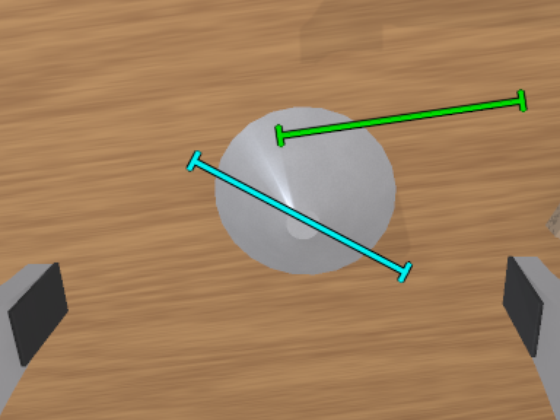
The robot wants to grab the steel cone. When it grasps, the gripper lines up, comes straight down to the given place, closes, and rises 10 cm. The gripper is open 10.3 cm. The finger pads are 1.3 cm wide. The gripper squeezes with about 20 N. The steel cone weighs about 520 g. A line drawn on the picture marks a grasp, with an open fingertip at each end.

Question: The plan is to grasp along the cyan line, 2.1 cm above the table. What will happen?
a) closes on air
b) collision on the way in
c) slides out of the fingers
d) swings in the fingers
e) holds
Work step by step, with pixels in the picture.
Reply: Open fingertips: [193, 160] and [405, 272]
Way in: clear.
The fingers overlap it by 1.0 cm from their tips.
They meet a corner or a slope.
That's too steep for friction to hold.
Answer: c
